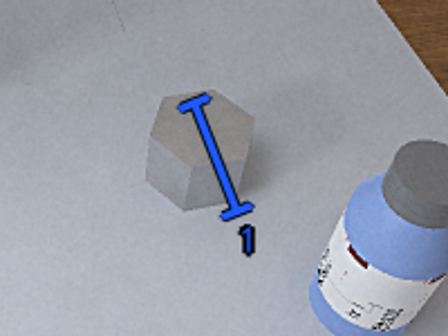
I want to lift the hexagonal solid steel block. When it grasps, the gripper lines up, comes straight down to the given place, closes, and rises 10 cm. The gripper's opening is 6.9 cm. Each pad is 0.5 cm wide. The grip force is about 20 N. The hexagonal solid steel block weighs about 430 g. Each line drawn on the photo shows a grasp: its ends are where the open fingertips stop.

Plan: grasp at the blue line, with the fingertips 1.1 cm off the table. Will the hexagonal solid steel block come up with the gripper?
Yes
